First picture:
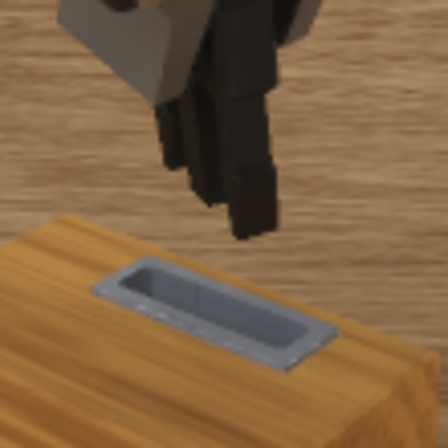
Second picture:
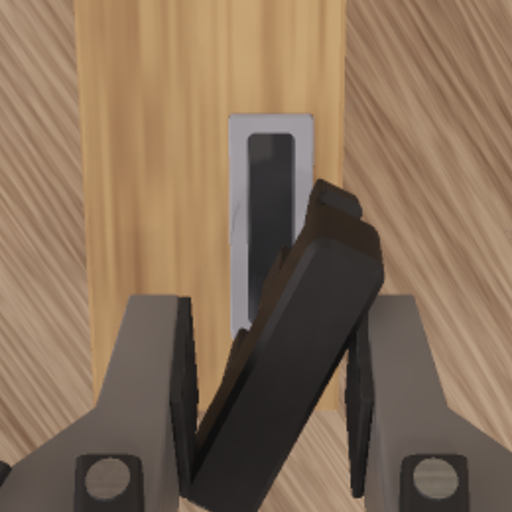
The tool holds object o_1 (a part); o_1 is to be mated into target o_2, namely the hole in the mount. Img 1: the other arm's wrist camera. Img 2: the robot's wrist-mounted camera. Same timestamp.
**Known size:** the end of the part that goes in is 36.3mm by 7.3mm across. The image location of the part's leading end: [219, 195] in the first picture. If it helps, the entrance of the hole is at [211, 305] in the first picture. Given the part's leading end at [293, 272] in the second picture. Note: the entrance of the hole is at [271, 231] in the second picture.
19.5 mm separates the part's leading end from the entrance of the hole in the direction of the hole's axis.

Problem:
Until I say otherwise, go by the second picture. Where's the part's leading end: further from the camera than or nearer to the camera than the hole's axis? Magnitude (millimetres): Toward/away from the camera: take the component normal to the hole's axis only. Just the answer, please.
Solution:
0.1 mm nearer
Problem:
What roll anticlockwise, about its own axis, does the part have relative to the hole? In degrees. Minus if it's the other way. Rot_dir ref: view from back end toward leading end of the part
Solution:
-26
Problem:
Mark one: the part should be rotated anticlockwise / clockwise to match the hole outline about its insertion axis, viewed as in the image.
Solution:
anticlockwise
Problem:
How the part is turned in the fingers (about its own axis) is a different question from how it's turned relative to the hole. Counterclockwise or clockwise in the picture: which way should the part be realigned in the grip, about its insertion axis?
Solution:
counterclockwise
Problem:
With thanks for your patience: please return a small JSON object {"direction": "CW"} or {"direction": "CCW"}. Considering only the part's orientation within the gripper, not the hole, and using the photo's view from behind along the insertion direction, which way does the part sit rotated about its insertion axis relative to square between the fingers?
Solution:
{"direction": "CW"}
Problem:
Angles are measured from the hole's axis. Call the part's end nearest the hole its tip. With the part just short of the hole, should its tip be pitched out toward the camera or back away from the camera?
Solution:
Out toward the camera
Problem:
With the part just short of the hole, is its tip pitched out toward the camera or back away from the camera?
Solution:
Back away from the camera
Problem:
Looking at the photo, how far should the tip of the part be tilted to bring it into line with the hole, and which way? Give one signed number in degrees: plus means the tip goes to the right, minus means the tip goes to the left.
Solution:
-4°
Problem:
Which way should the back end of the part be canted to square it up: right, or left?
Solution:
It should be canted right.
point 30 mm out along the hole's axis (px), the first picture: [202, 144]
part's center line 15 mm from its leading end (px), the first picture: [208, 112]
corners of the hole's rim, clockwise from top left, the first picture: [114, 283], [148, 264], [314, 328], [281, 351]
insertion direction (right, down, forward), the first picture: [0.01, 0.85, 0.52]
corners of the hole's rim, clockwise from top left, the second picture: [246, 132], [295, 132], [294, 326], [248, 326]
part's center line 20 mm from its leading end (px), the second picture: [287, 322]
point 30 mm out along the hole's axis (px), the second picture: [271, 300]
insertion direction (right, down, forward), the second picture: [0.00, -0.24, 0.97]
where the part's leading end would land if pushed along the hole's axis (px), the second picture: [291, 230]
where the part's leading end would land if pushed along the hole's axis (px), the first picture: [224, 296]
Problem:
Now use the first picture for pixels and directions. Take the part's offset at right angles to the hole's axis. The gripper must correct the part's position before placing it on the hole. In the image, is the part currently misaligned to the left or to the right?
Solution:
To the right
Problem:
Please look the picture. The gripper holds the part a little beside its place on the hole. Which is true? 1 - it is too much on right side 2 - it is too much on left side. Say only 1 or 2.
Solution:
1
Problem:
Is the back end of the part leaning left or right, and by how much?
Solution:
Left, 4°
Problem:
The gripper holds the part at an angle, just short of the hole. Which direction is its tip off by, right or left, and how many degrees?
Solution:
Right, 4 degrees
